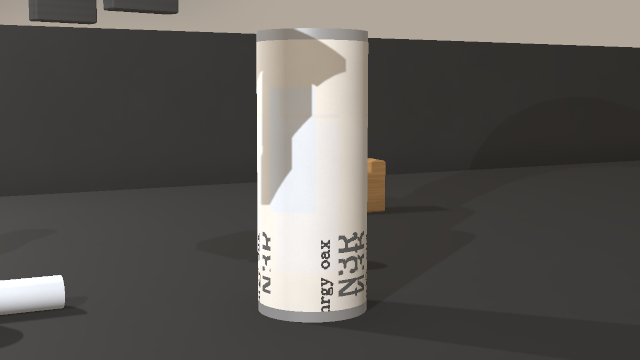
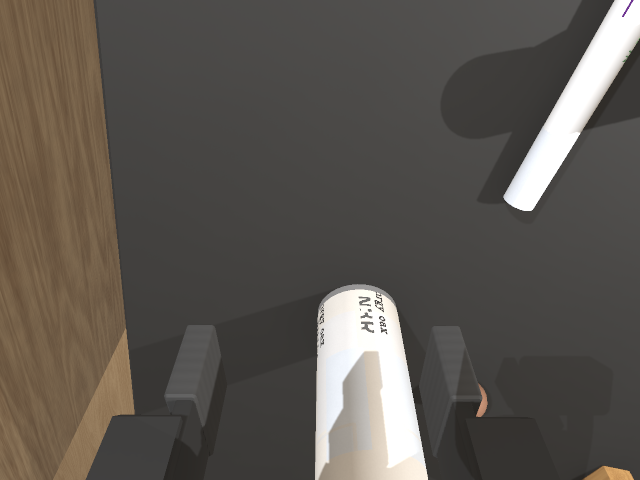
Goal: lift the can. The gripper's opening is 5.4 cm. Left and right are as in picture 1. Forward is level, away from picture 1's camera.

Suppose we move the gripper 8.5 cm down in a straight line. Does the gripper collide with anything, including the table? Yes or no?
No
